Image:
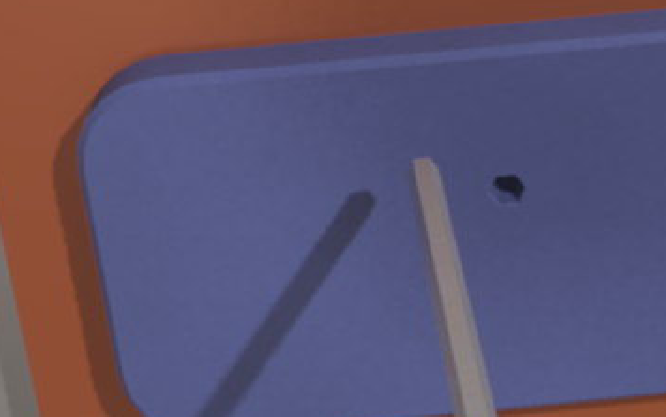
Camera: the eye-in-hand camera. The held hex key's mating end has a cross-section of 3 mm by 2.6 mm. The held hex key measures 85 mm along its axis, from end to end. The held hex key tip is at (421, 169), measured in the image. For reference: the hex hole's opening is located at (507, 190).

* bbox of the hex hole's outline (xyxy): [490, 176, 524, 204]
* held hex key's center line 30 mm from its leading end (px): (461, 350)
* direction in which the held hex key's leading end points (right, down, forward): [-0.20, -0.32, 0.93]
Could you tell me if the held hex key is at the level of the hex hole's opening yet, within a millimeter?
no
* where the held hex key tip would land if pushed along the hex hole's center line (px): (424, 126)
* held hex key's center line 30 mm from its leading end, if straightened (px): (411, 361)
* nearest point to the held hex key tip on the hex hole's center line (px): (508, 236)
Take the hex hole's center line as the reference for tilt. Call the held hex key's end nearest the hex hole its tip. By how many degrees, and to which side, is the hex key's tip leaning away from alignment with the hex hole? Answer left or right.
7.4 degrees, left
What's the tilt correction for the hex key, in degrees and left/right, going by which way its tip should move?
7.4° right
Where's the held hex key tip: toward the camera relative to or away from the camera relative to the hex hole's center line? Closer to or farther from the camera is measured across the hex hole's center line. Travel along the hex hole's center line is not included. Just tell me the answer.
toward
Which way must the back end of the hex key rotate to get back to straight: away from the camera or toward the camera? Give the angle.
Away from the camera, 1.6°
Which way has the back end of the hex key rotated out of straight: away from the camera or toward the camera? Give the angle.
Toward the camera, 1.6°
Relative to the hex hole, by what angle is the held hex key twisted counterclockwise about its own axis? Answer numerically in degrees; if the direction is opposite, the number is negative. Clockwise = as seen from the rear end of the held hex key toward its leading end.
0.1
